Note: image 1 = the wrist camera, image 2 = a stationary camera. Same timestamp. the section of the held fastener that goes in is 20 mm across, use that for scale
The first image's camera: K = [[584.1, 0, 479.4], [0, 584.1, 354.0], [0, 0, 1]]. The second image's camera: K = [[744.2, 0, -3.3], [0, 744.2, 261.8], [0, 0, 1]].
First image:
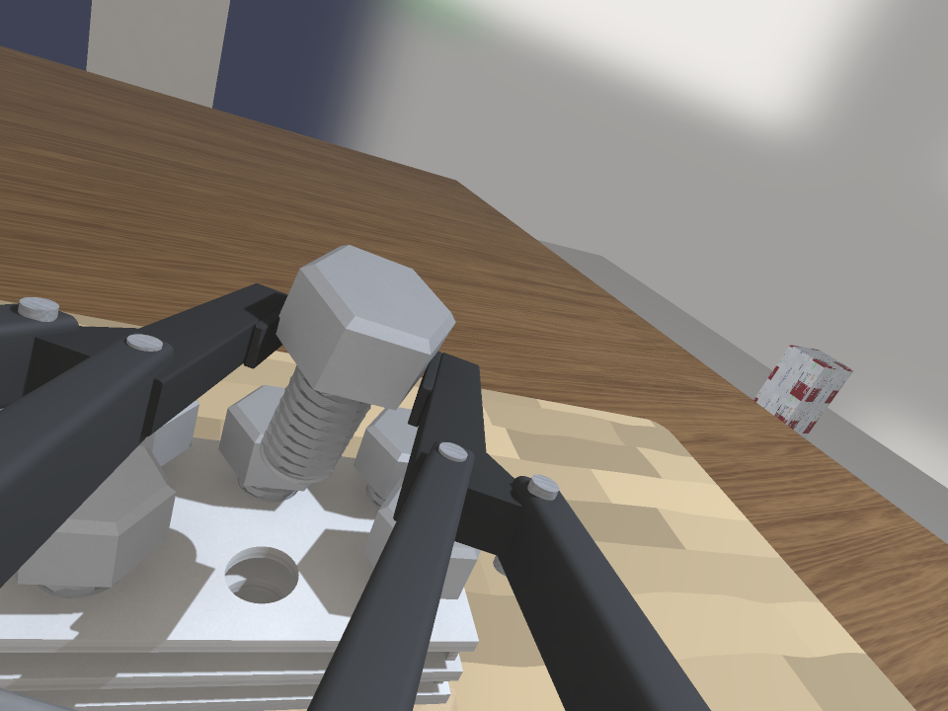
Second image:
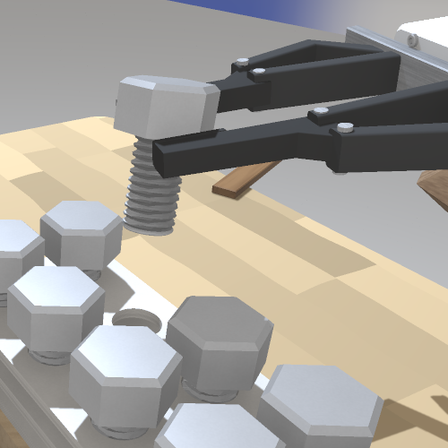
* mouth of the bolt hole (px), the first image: (262, 573)
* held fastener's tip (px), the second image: (147, 228)
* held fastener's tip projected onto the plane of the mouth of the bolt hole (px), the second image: (136, 322)
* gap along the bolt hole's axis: 43.2 mm
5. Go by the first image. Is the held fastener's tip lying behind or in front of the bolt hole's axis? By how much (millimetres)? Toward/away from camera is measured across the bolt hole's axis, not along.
0.0 mm
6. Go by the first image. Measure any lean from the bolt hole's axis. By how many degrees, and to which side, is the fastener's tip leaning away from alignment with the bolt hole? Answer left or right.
9 degrees, left
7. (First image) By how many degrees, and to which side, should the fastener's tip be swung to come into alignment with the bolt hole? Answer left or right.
9 degrees, right
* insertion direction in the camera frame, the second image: [0.01, 0.86, 0.51]
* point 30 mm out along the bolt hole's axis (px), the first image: (285, 494)
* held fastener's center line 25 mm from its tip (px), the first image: (334, 387)
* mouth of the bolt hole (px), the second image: (136, 322)
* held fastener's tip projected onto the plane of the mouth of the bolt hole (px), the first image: (262, 573)
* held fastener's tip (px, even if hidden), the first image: (297, 455)
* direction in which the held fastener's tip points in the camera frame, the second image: [-0.09, 0.94, 0.34]
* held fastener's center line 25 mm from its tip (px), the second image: (157, 163)
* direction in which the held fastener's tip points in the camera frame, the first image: [-0.50, 0.72, 0.48]
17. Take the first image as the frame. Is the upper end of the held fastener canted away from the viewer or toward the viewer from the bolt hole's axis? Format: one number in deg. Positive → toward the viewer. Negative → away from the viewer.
+8
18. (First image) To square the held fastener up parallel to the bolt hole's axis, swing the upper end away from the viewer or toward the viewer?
away
